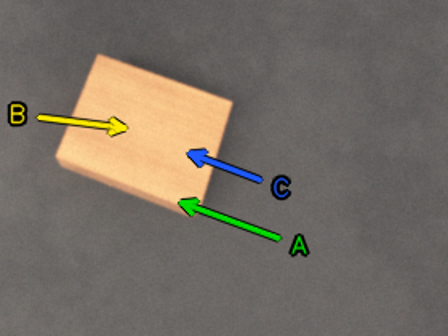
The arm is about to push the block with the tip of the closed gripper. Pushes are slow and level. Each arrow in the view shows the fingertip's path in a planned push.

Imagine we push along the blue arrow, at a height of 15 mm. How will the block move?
It slides along with almost no turn.
